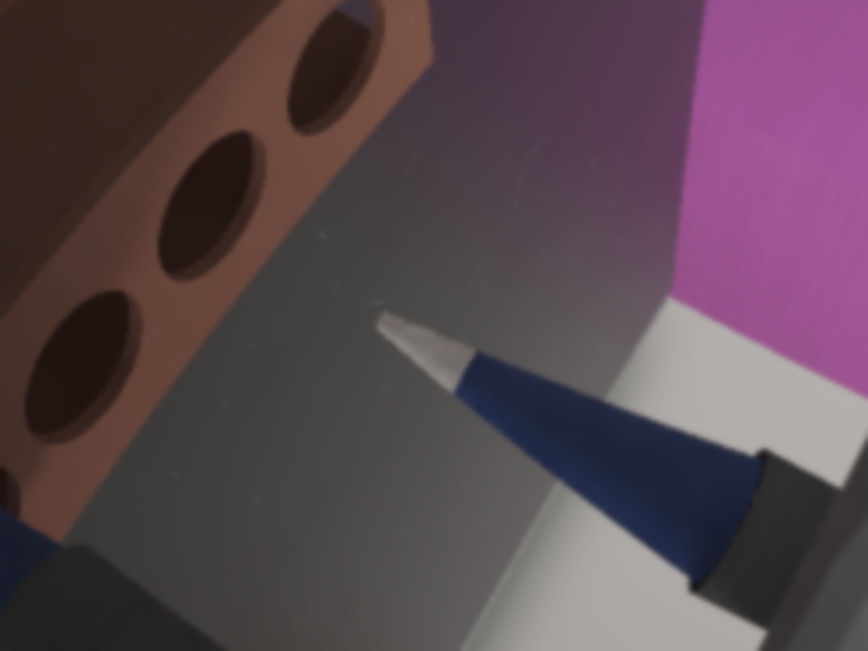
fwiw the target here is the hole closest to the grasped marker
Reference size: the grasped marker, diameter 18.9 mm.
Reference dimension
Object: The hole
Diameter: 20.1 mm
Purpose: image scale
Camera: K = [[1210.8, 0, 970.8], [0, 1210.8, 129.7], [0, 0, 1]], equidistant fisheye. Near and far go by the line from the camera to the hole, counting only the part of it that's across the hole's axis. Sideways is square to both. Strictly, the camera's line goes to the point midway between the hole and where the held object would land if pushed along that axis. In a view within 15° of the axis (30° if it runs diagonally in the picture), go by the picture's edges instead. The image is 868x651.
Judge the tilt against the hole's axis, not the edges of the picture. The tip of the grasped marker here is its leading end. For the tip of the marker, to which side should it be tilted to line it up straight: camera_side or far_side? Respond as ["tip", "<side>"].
["tip", "far_side"]

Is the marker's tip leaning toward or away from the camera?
It's leaning toward the camera.

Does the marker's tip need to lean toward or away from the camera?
It needs to lean away from the camera.
